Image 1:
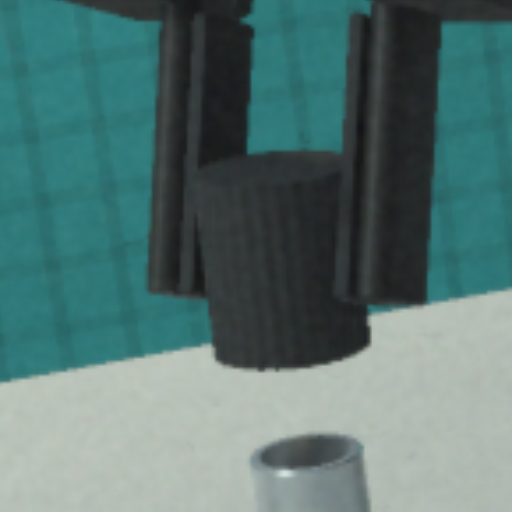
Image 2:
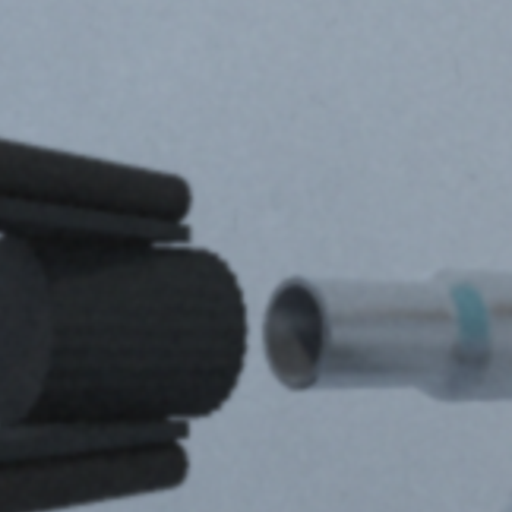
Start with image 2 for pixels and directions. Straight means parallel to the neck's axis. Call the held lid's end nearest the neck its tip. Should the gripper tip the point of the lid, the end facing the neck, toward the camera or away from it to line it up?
Toward the camera
